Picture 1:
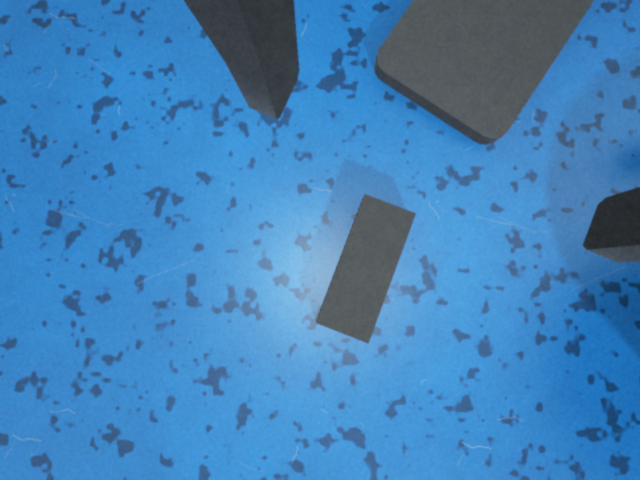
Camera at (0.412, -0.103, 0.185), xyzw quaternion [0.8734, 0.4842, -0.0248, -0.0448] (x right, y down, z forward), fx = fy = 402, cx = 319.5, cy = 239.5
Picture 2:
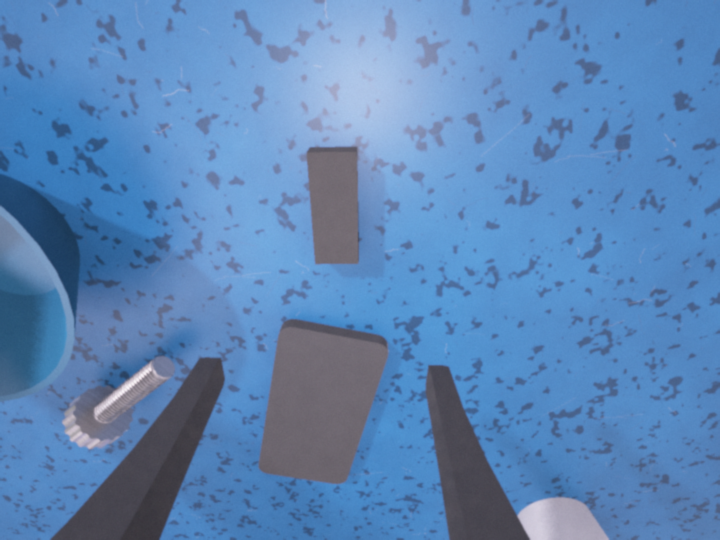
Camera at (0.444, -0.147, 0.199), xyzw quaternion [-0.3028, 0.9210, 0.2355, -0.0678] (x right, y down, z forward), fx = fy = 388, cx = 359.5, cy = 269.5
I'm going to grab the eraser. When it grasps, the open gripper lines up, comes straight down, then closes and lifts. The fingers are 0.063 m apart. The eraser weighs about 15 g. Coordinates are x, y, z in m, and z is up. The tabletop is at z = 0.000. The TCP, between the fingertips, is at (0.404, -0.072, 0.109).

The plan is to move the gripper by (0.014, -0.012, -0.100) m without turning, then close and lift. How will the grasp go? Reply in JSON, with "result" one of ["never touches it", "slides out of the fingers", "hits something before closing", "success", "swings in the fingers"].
{"result": "success"}

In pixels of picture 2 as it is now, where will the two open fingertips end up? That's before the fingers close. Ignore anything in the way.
(272, 206) and (394, 210)
